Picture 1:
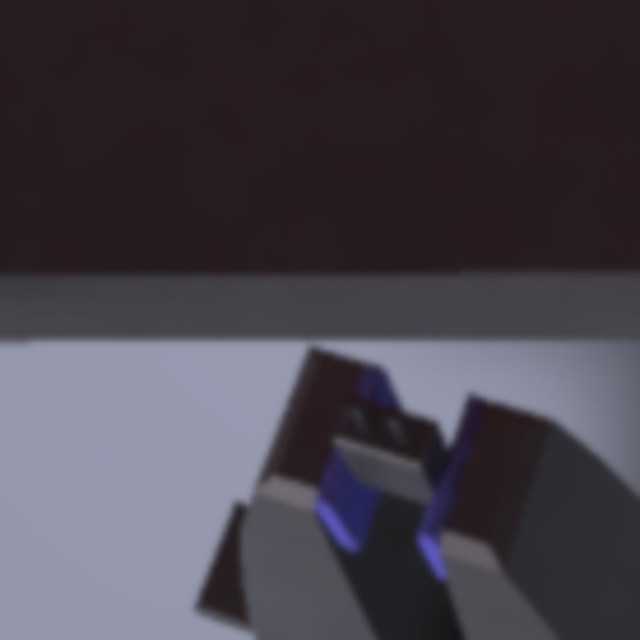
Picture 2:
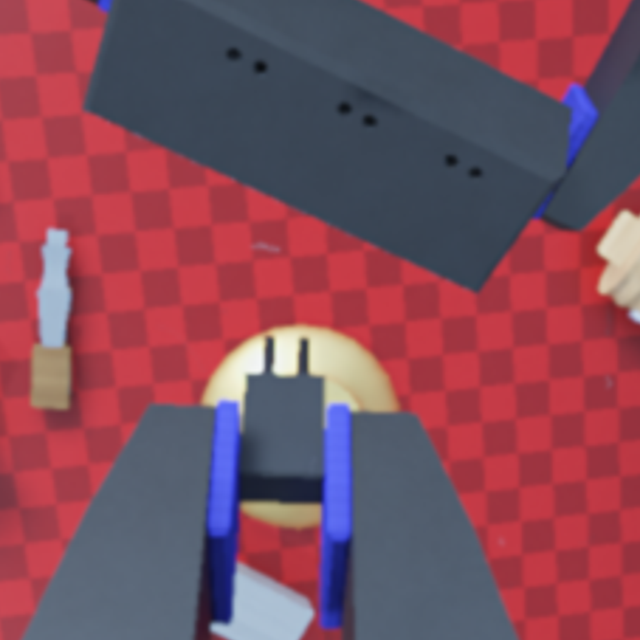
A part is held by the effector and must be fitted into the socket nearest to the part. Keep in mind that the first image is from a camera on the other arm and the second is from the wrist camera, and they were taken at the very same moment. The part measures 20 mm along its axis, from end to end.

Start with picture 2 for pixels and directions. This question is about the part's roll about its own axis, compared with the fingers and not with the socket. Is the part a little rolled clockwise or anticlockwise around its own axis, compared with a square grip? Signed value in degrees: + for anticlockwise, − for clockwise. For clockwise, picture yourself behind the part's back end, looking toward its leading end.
0
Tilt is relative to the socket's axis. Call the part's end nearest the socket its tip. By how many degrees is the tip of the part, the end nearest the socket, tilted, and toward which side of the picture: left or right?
10° to the left
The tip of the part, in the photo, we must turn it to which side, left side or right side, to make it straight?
right
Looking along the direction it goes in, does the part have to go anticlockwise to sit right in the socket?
No
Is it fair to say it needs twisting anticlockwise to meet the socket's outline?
No
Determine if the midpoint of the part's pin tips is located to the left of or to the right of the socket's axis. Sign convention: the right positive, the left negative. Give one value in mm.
0.0
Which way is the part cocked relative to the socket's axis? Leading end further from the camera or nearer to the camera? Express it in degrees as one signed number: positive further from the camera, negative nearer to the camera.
4
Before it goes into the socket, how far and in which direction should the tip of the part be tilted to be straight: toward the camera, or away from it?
4° toward the camera
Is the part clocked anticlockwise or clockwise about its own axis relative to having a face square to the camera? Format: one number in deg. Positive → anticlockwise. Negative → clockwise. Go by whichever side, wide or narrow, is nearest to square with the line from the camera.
0
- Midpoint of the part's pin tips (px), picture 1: [373, 406]
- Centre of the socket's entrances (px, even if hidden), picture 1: [382, 268]
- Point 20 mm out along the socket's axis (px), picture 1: [377, 344]
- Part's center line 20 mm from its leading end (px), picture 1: [406, 471]
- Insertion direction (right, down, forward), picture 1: [0.03, -0.33, -0.94]
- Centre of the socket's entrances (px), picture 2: [357, 115]
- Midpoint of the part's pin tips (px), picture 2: [286, 340]
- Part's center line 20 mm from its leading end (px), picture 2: [281, 486]
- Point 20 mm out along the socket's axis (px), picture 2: [326, 215]
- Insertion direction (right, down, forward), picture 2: [0.20, -0.78, 0.60]
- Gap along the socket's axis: 41.1 mm
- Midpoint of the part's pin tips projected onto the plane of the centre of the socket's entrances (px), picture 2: [357, 115]
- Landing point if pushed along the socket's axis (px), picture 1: [382, 269]
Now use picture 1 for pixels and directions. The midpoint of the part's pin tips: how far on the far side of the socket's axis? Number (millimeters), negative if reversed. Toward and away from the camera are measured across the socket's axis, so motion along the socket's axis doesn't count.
-0.1
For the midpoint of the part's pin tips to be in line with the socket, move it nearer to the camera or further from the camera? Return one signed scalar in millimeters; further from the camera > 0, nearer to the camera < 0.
0.1
